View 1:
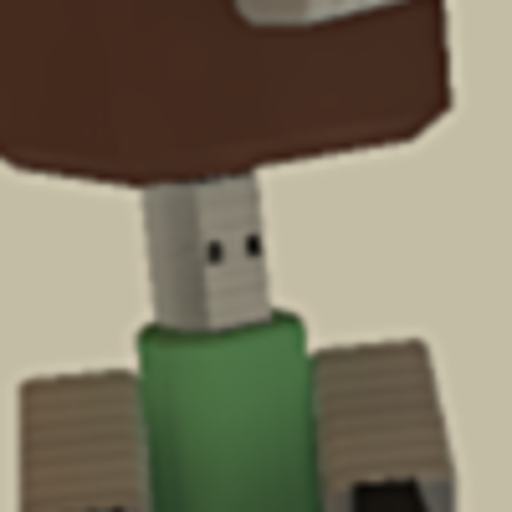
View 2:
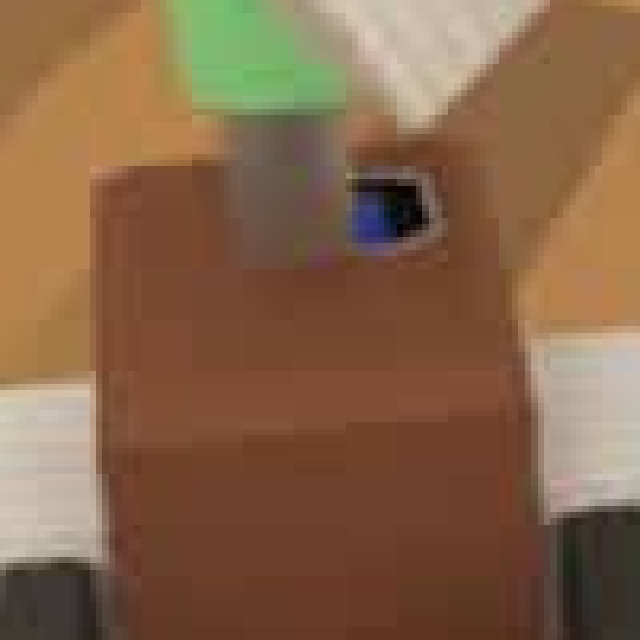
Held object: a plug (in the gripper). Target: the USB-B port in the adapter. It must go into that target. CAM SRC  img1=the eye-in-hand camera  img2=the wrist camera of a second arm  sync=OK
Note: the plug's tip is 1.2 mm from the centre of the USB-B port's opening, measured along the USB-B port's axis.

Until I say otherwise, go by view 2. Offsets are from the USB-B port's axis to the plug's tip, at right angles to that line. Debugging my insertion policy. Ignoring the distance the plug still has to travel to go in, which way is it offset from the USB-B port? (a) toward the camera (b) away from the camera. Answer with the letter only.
a
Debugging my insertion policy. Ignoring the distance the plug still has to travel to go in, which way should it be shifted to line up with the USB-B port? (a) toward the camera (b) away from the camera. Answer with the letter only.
b
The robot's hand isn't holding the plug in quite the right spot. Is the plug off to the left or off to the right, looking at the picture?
It's off to the left.
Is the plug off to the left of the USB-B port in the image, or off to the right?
It's off to the left.
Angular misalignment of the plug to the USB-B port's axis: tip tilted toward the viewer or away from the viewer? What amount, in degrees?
0 deg
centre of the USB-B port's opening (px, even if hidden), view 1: x=197, y=167
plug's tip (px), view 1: x=204, y=173
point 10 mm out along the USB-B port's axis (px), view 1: x=210, y=297
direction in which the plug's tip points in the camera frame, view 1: [-0.09, -0.95, -0.29]
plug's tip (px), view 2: x=294, y=232
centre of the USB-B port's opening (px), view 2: x=367, y=212
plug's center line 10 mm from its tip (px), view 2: x=281, y=90
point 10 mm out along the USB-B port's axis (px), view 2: x=357, y=73
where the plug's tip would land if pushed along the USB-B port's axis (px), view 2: x=295, y=248
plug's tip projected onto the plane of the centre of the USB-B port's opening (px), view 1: x=202, y=158
